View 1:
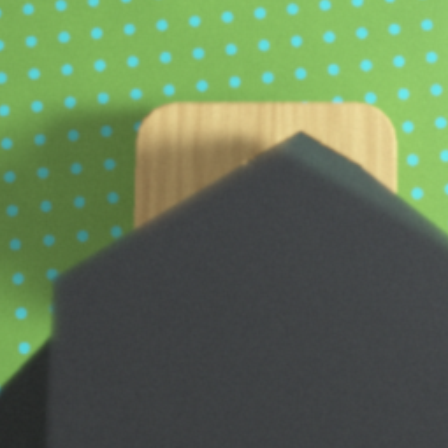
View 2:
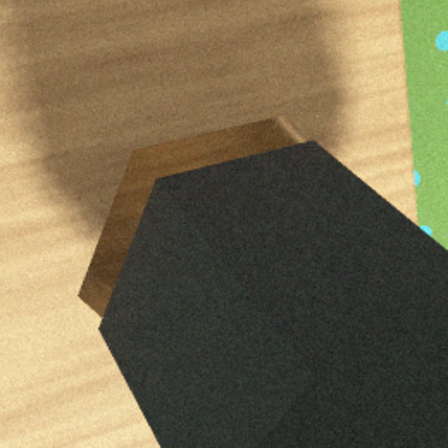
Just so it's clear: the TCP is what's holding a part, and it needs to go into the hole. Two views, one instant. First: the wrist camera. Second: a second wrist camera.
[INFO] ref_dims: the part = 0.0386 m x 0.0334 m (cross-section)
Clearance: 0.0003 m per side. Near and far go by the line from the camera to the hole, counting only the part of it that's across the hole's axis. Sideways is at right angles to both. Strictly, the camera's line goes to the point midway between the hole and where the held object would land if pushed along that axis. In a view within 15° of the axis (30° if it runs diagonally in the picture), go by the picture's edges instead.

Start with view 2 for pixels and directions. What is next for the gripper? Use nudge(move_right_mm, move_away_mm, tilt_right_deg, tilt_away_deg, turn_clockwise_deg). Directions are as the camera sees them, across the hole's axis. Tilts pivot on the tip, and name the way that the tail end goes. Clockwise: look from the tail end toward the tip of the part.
nudge(0.0, 0.0, 0, 0, 0)
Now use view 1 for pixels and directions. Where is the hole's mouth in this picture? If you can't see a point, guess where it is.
(300, 201)
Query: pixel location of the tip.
(300, 206)
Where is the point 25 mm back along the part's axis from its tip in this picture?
(298, 221)
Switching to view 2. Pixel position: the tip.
(255, 282)
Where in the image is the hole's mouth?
(231, 252)
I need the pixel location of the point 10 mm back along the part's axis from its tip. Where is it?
(284, 317)
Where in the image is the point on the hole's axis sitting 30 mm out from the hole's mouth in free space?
(319, 359)
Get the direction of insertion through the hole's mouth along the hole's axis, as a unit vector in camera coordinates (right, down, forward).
[-0.50, -0.35, 0.80]
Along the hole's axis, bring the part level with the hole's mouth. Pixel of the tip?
(231, 253)
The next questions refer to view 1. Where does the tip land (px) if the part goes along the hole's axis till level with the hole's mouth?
(300, 201)
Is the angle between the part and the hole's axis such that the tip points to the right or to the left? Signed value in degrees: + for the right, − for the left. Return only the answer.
0
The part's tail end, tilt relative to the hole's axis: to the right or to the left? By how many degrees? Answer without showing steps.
0°
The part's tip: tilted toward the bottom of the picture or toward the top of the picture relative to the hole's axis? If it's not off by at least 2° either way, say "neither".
neither
